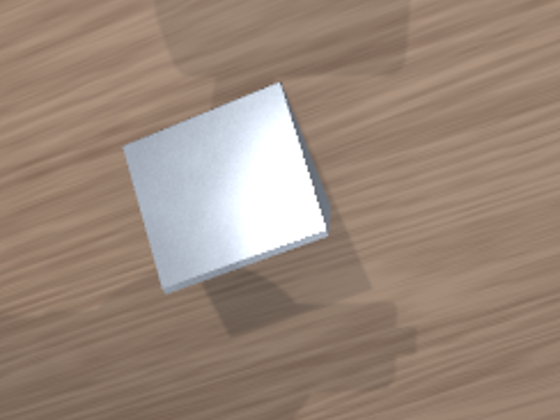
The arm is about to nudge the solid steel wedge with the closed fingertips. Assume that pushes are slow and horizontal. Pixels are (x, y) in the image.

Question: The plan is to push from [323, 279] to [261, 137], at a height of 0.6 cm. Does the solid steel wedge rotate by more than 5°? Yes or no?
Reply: Yes

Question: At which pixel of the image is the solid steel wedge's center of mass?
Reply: [233, 201]
